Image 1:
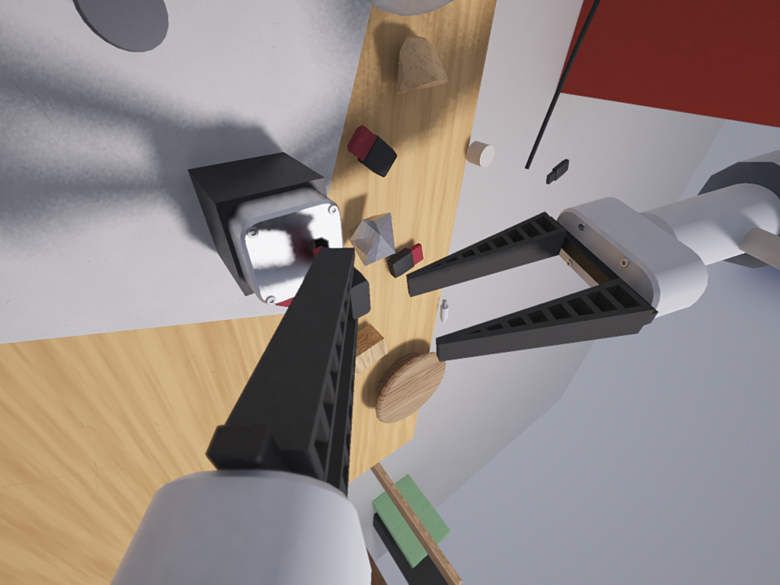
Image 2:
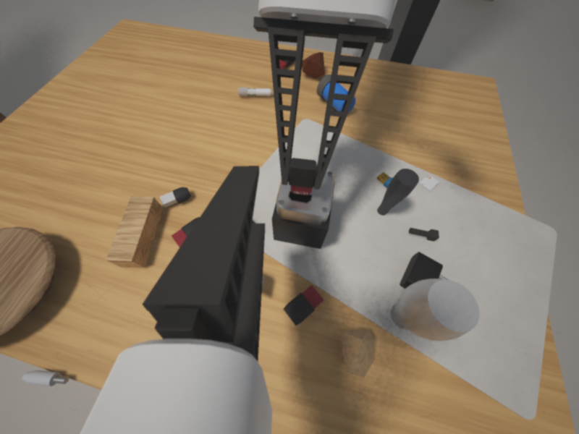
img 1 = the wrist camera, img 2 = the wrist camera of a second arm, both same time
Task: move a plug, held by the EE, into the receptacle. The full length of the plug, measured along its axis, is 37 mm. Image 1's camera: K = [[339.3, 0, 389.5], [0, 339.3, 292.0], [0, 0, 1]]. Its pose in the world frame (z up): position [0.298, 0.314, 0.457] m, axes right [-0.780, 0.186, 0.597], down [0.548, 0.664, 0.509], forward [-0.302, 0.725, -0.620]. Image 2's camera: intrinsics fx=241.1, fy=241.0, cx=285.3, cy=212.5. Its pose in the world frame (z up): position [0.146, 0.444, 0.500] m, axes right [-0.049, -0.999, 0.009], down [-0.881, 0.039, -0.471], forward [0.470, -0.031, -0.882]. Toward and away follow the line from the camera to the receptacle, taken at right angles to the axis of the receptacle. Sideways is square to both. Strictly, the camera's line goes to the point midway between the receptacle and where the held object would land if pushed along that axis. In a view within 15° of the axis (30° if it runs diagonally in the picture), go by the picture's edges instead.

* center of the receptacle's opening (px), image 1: (322, 254)
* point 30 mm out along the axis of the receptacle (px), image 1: (352, 282)
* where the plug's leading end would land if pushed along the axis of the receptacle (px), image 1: (316, 256)
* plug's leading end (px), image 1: (322, 261)
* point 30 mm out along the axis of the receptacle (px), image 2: (302, 177)
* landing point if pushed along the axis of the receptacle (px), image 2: (300, 194)
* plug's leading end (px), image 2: (301, 190)
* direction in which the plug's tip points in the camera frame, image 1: [-0.60, -0.53, 0.60]
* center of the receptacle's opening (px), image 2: (299, 197)
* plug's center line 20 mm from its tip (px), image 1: (342, 281)
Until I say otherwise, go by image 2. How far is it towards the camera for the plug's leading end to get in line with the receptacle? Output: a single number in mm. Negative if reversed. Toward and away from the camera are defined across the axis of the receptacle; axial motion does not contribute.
3.2
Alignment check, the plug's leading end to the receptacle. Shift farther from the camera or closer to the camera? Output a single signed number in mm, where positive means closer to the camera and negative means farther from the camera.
3.2
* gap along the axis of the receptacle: 6.2 mm
